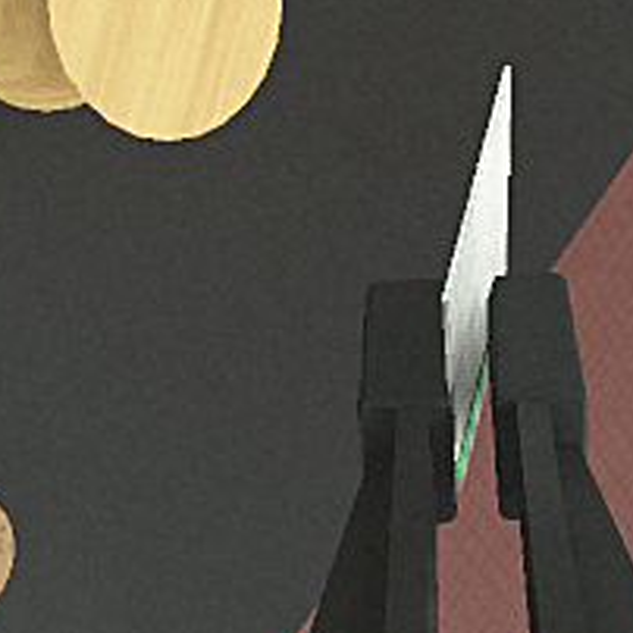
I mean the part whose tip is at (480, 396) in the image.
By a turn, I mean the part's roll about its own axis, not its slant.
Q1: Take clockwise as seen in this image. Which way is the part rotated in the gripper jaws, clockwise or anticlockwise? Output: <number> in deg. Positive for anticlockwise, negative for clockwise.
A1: -15.6
